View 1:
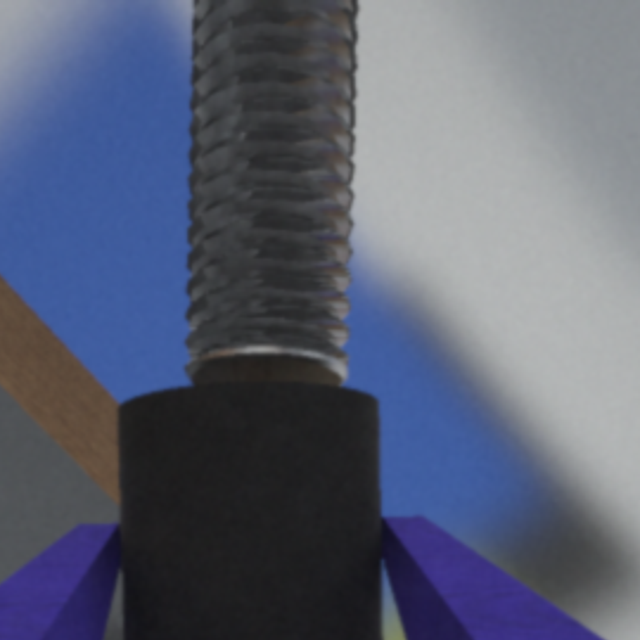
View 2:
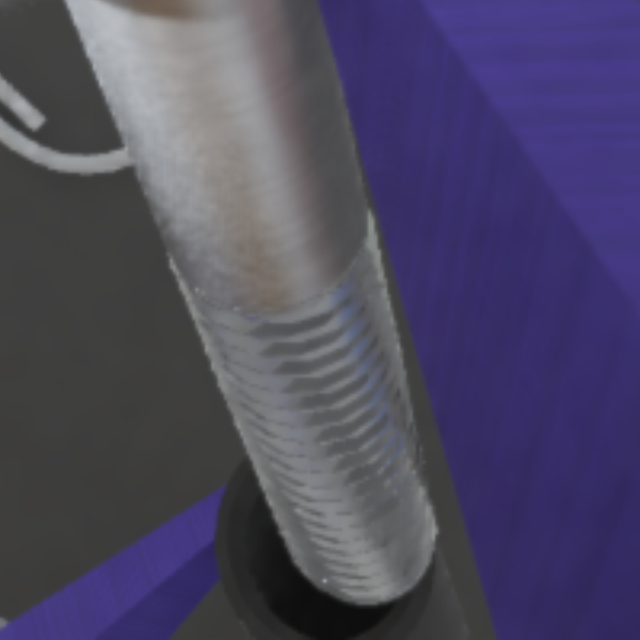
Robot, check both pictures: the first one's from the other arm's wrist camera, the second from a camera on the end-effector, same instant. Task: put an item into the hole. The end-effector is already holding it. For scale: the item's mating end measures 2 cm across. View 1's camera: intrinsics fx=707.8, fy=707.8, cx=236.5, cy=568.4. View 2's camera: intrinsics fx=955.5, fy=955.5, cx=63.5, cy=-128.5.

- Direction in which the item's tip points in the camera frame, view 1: [-0.02, 1.00, -0.01]
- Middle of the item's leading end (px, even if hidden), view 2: (357, 518)
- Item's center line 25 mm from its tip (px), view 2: (326, 420)
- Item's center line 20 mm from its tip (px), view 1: (270, 215)
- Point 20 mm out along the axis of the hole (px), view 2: (284, 461)
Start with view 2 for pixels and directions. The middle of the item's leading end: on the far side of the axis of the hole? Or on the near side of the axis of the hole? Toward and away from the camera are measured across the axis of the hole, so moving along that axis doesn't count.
Near side
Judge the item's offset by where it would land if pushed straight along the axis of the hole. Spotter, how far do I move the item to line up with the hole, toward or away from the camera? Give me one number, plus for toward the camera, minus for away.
-1.8 mm
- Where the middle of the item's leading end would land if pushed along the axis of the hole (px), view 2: (363, 534)
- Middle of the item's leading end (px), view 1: (266, 382)
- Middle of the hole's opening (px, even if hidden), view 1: (247, 411)
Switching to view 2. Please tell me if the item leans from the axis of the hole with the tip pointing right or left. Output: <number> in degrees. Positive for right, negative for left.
-2.6
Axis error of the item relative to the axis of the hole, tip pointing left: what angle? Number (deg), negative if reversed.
2.6
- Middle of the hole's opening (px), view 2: (320, 537)
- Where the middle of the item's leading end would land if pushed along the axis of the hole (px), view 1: (267, 418)
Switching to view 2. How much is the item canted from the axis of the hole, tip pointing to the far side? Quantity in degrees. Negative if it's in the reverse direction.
2.4
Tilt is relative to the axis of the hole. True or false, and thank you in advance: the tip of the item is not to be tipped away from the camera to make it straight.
True
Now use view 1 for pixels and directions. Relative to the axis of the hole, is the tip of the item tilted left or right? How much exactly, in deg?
Left, 2.6 degrees
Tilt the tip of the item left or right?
Right
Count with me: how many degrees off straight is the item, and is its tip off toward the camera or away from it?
2.4 degrees, toward the camera.
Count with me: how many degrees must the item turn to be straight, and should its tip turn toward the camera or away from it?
2.4 degrees, away from the camera.
